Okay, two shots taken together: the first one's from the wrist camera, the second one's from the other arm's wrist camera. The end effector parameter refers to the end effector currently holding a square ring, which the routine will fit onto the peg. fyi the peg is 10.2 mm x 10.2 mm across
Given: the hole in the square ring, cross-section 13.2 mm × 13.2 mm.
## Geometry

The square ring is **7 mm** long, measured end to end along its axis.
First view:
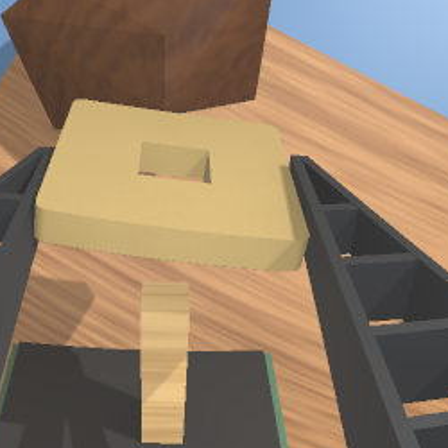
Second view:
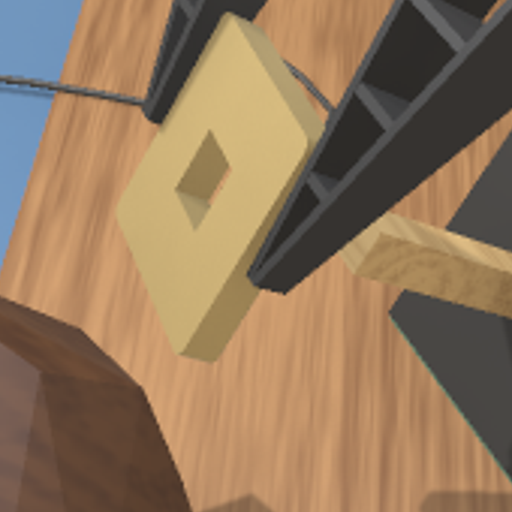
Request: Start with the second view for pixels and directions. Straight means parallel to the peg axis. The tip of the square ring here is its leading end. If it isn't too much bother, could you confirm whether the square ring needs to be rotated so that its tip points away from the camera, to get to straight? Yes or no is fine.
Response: Yes
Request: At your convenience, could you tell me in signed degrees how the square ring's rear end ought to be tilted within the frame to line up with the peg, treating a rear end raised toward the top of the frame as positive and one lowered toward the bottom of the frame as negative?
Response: -2°
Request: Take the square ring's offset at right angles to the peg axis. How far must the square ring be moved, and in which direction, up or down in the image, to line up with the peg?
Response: 1.6 mm down
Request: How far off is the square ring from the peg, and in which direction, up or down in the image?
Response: 1.6 mm up
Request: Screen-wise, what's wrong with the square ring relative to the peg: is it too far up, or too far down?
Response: It's too far up on the screen.
